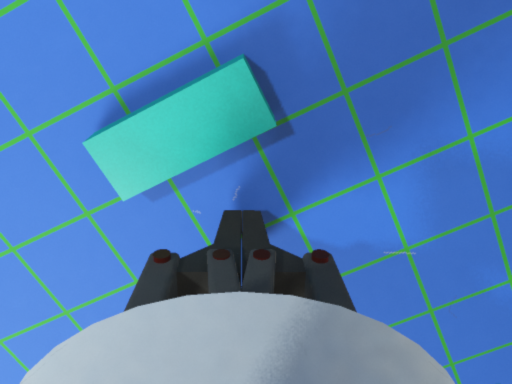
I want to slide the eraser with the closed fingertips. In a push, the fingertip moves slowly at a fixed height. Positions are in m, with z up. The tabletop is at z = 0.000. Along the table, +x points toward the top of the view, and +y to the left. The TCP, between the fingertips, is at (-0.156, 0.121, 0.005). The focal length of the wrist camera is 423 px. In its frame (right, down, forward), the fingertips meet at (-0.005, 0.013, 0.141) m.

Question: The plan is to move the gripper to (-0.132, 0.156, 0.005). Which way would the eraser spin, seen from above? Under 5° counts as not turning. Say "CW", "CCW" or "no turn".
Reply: CW

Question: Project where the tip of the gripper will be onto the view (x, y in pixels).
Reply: (126, 167)

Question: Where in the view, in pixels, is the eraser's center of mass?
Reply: (181, 129)

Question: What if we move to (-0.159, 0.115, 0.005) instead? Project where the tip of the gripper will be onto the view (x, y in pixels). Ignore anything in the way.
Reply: (259, 241)

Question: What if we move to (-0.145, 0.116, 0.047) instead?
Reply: (260, 279)
